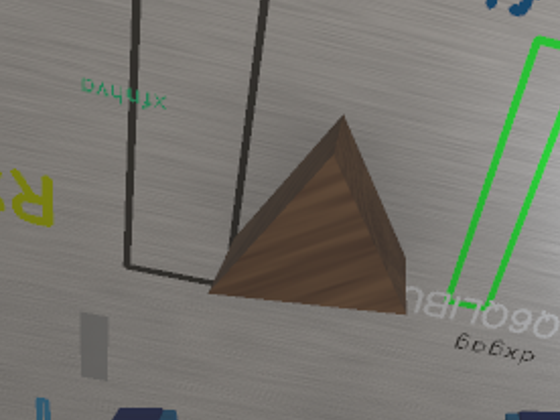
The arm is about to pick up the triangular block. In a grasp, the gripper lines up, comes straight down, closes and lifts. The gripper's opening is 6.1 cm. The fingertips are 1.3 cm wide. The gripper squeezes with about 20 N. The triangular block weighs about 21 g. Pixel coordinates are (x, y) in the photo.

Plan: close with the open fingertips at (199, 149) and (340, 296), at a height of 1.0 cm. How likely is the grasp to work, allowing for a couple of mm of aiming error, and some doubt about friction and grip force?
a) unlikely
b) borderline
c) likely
b
